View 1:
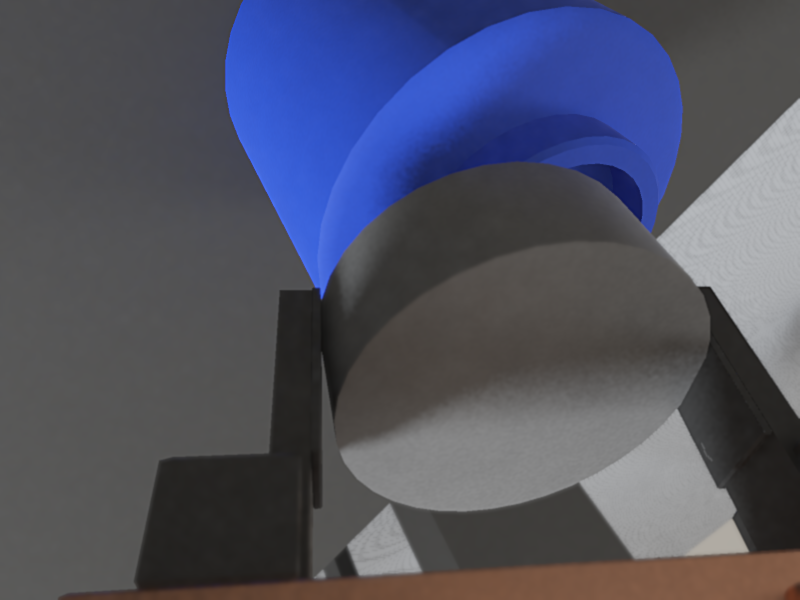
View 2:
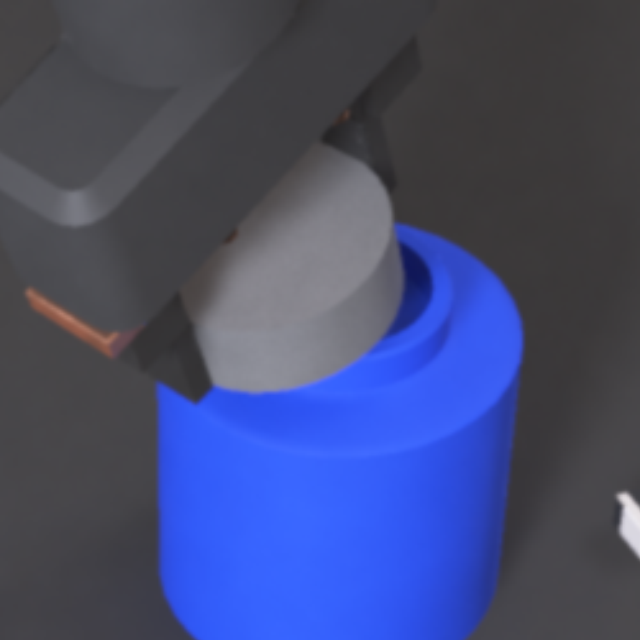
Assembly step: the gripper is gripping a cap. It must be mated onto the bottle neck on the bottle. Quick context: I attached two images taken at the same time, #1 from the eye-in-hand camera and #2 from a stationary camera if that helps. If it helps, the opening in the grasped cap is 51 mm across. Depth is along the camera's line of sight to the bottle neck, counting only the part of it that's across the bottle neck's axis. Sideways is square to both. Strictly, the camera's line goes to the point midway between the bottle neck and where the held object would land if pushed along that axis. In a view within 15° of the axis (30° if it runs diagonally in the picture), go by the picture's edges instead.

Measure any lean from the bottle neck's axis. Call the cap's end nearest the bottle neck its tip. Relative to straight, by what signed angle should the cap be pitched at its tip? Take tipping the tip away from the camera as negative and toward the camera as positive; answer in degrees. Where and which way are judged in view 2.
+8°
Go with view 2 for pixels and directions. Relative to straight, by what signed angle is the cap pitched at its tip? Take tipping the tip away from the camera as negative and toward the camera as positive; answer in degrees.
-8°
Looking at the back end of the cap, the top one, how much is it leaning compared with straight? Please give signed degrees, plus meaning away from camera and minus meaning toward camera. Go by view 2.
-8°
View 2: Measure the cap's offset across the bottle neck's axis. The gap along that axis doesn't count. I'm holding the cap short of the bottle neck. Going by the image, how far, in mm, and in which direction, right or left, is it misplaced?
13.5 mm, left
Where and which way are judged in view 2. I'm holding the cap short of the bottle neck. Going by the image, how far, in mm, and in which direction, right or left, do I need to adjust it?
13.5 mm, right
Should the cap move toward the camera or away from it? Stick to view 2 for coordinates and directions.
away
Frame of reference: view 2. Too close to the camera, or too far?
Too close.
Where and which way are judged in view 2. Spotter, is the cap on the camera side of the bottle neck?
Yes
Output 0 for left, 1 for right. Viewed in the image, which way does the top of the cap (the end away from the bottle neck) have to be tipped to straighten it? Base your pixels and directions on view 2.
1
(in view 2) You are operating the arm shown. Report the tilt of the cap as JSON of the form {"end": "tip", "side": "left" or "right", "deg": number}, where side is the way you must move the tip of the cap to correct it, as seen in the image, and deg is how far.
{"end": "tip", "side": "left", "deg": 10}
